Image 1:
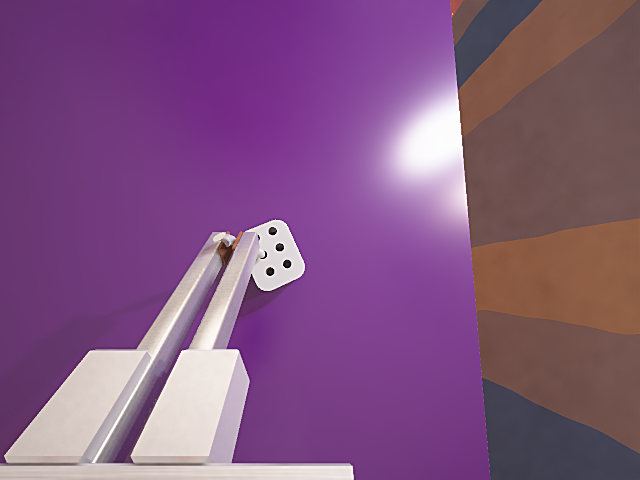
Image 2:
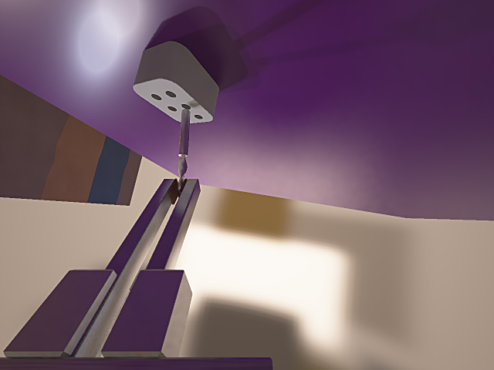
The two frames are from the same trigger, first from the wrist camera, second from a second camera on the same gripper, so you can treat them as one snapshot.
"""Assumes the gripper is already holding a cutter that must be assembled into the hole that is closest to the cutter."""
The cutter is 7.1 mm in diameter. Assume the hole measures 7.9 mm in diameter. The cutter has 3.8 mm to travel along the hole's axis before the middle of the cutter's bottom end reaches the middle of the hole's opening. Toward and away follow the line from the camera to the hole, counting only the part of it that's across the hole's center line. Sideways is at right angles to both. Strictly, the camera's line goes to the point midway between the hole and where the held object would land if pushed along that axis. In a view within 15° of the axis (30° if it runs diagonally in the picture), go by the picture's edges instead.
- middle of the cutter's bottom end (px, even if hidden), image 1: [261, 254]
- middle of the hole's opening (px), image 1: [262, 254]
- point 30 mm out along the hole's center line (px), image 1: [259, 250]
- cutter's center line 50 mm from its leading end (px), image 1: [243, 246]
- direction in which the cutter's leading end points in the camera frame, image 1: [0.00, 0.16, 0.99]
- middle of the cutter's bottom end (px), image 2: [186, 110]
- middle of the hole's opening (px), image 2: [186, 106]
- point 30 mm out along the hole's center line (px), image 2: [178, 139]
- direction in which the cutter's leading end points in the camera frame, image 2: [0.00, -0.99, 0.17]
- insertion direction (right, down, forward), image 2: [0.16, -0.98, 0.15]
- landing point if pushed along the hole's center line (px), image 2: [187, 106]
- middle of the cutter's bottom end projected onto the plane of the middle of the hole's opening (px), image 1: [261, 254]
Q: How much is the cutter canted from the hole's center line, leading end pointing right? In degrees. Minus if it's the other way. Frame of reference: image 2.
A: -8
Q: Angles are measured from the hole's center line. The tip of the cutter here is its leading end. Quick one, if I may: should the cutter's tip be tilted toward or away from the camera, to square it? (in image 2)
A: Toward
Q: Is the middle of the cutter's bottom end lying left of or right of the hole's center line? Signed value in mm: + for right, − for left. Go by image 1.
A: -0.9
